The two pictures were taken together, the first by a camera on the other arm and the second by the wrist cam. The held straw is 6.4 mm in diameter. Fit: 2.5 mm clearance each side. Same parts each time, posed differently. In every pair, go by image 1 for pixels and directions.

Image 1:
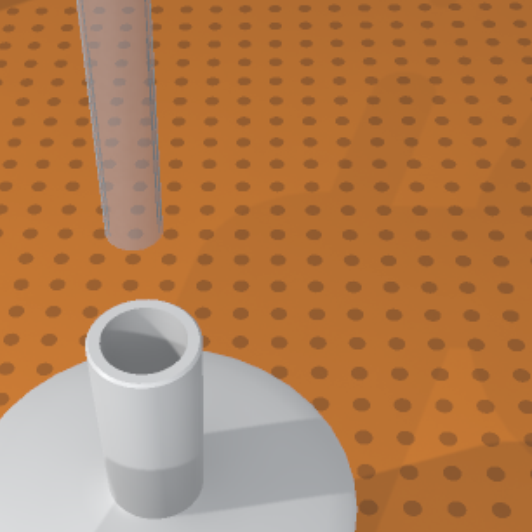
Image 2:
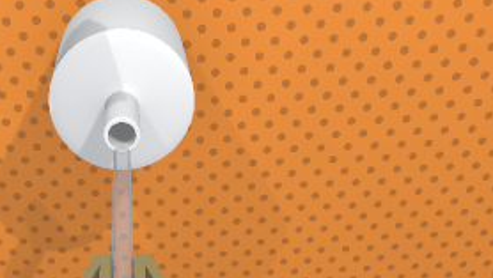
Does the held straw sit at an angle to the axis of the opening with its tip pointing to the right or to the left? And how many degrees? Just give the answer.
0°

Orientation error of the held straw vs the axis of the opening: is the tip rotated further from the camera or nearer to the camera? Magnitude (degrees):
0°

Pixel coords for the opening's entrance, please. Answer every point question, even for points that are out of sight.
(143, 340)

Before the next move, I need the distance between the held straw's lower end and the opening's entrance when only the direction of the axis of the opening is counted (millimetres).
17.3 mm

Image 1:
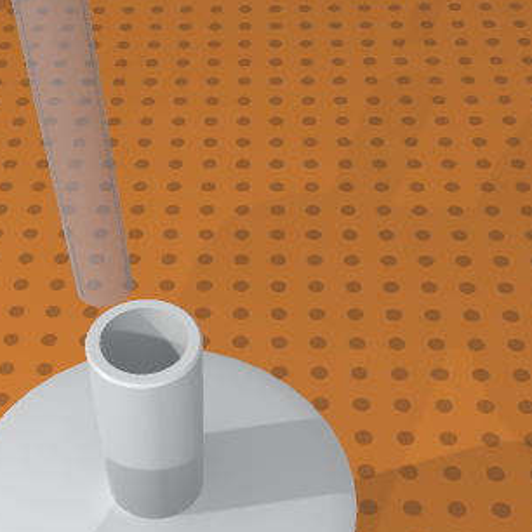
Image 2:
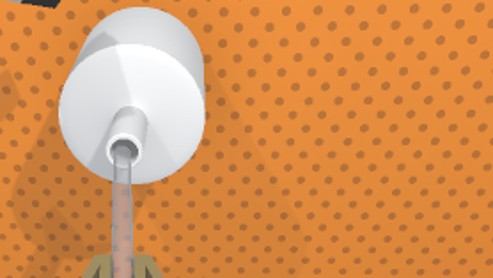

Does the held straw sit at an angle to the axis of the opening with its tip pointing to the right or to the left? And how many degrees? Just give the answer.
Right, 3°

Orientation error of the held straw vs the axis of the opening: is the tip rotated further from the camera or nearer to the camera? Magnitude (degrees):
Nearer, 4°

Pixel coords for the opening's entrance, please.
(143, 340)

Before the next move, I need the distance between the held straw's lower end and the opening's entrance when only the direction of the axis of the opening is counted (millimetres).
11.7 mm
